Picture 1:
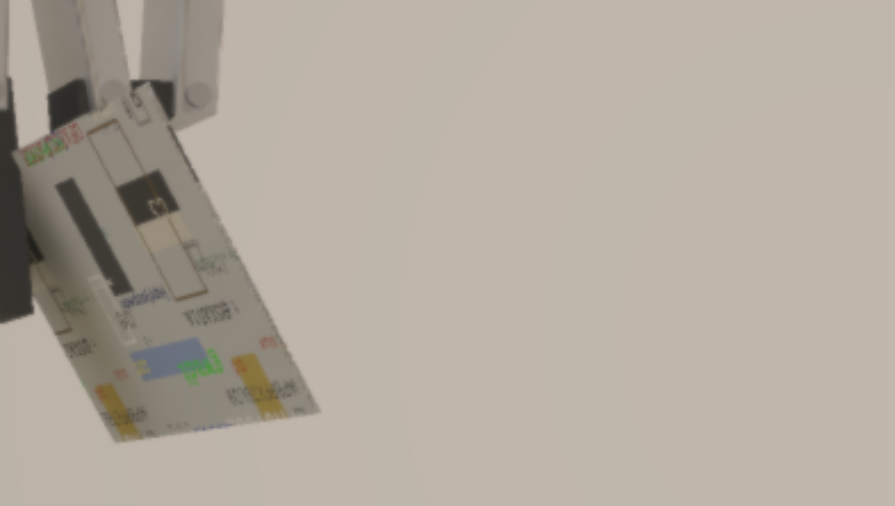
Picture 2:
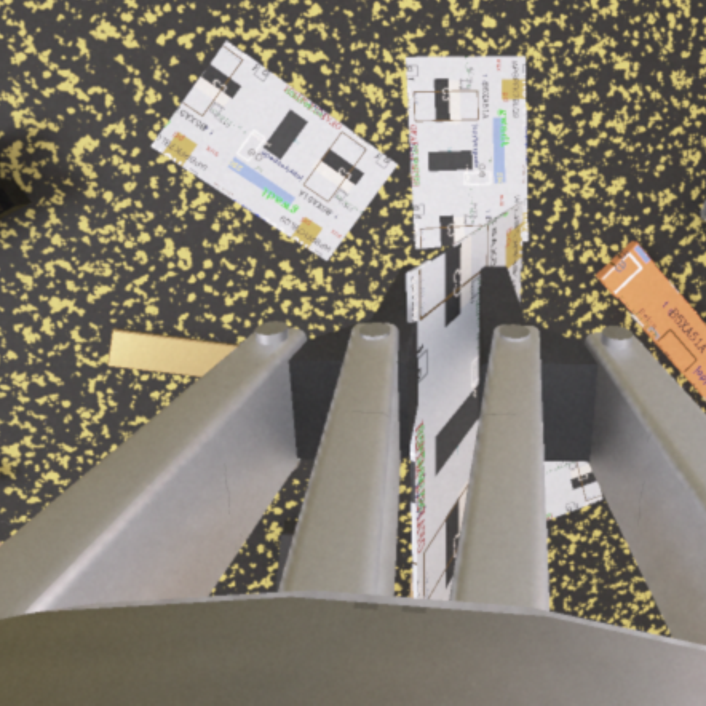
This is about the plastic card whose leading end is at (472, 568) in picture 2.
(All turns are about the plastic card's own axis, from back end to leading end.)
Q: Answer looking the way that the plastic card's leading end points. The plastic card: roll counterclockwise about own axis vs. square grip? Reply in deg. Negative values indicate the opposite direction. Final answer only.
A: -24
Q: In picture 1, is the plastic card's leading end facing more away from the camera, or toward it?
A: toward
